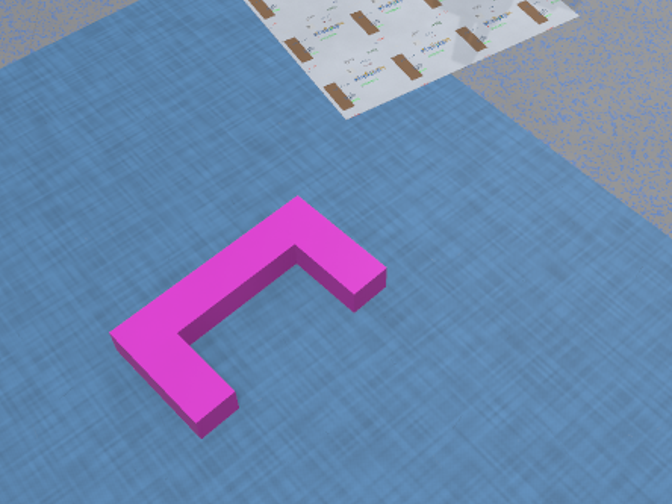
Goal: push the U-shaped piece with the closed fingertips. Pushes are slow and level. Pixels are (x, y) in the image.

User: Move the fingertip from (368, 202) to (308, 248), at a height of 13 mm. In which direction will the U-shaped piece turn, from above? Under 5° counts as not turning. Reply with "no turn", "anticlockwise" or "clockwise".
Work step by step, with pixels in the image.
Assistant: In the image, it goes mostly left.
The center of mass is at (242, 299).
The push's line passes through the center of mass.
Pushing left, through the center of mass, slides it with almost no turn.
Answer: no turn
